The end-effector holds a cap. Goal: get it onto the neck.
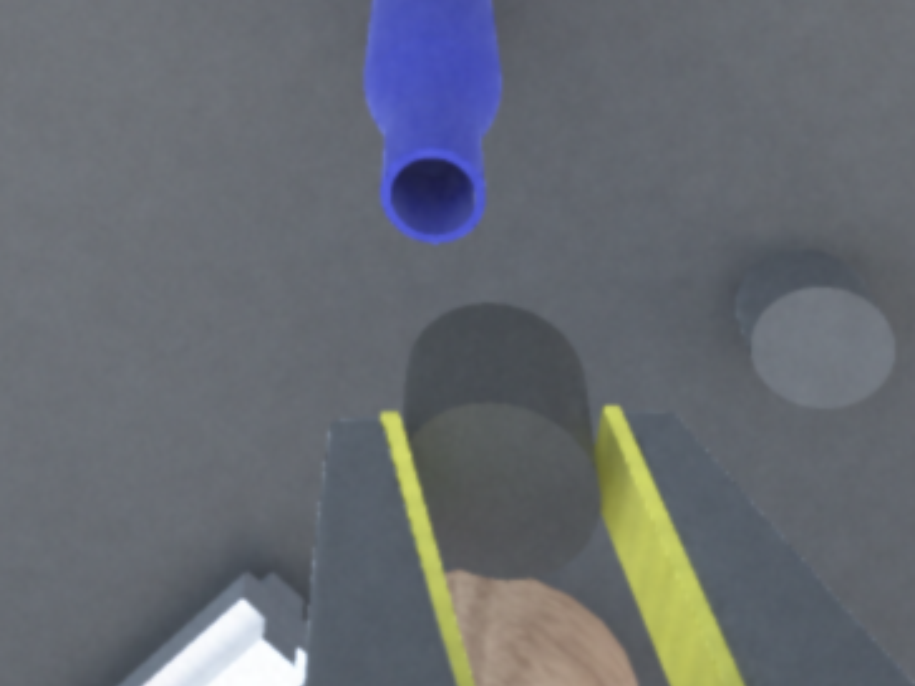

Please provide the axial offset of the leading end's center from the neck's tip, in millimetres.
42 mm
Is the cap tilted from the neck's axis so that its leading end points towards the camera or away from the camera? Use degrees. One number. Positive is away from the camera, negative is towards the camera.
1
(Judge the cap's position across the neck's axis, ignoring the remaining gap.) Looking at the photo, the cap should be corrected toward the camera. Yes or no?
No
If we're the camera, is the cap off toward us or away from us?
toward us
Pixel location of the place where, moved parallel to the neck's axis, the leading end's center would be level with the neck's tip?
[479, 177]
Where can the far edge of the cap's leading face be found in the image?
[497, 460]
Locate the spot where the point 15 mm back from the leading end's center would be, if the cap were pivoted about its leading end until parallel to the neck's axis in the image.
[503, 488]
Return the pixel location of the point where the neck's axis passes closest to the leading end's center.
[434, 403]
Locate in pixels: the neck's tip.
[432, 196]
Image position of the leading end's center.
[494, 381]
